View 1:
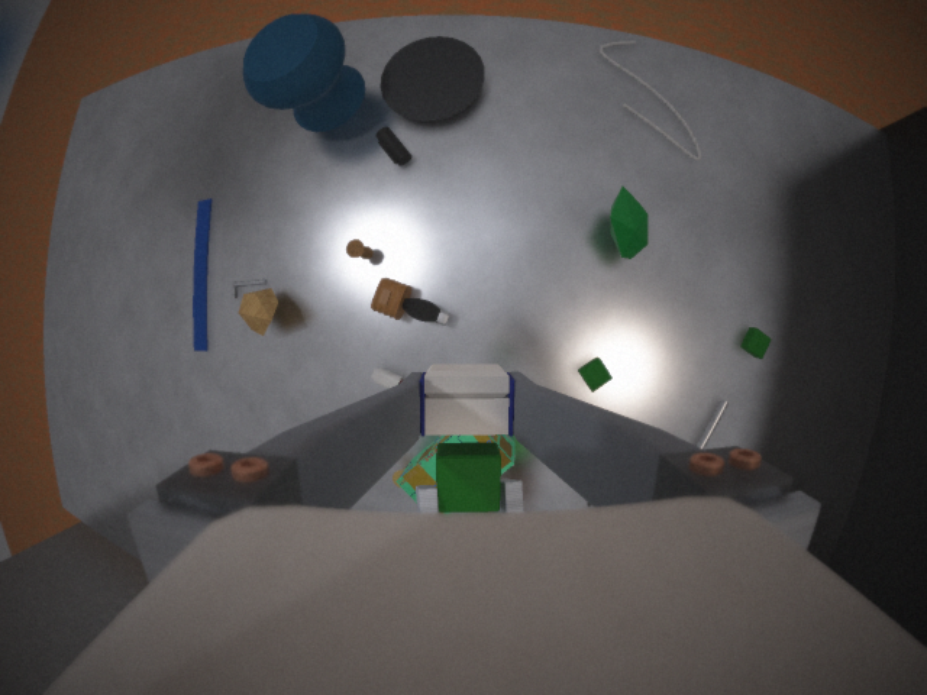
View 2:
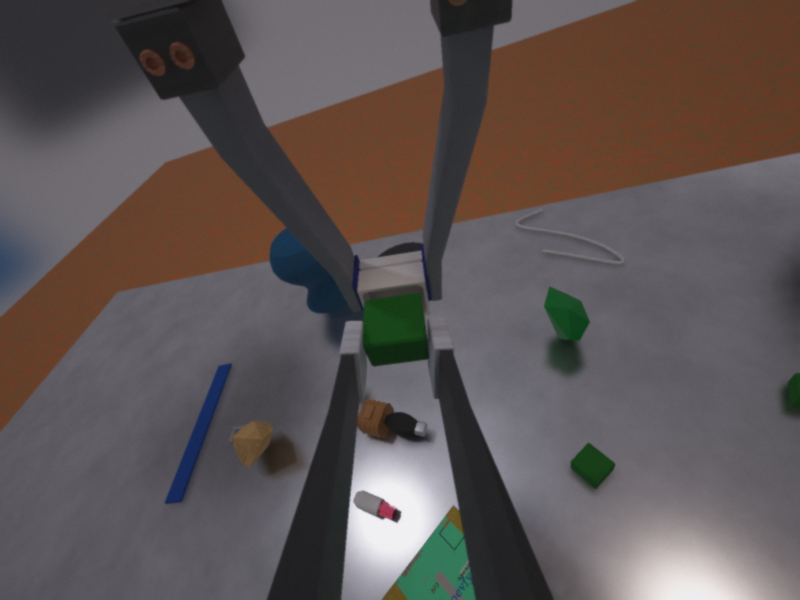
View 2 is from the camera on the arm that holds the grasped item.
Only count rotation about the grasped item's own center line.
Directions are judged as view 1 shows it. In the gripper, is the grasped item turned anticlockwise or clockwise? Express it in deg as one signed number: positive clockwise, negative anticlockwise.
+9
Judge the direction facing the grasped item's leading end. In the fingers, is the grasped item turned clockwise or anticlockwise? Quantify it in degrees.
clockwise, 9 degrees
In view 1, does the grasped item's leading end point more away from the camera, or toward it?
toward
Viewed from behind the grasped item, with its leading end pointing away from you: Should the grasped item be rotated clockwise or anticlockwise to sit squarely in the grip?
clockwise
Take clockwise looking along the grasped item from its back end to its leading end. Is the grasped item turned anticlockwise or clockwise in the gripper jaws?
anticlockwise
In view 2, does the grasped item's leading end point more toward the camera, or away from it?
away
